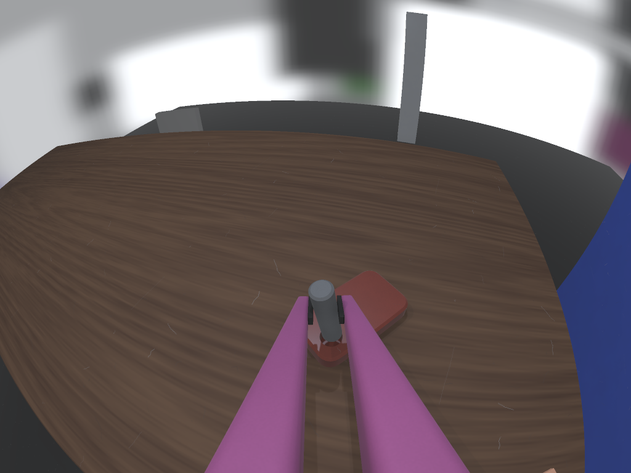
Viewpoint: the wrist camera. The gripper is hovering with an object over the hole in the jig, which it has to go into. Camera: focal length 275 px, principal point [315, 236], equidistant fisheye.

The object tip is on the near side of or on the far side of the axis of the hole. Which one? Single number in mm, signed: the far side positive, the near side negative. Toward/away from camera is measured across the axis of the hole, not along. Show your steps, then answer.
Lower end at [332, 333], hole at [331, 336]
Gap along the axis ≈ 2.0 mm
Pushed straight in, it lands at [332, 335]
Its miss has a component of 1.4 px to the far side
Scale that way ≈ 1.42 px/mm
Offset = 1.4 / 1.42 = 1.0 mm
So: +1.0

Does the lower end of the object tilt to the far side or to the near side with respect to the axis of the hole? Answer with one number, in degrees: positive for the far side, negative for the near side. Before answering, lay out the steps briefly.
If it were straight, the object would be seen about 29° from end-on
It's seen about 26° from end-on
Its rear end leans 29 - 26 = 3° to the near side, so its lower end points to the far side
So: +3

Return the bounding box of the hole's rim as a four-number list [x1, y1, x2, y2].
[319, 326, 342, 346]

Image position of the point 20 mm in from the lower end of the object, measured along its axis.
[328, 318]

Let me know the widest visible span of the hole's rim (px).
23

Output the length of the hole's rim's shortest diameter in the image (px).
20

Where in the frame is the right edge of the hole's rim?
[342, 336]

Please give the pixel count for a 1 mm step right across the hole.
1.7

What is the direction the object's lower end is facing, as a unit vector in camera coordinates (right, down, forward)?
[0.16, 0.71, 0.69]

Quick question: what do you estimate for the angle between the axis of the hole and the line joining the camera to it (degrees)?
28

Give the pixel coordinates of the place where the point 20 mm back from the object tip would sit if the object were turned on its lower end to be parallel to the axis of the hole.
[332, 316]
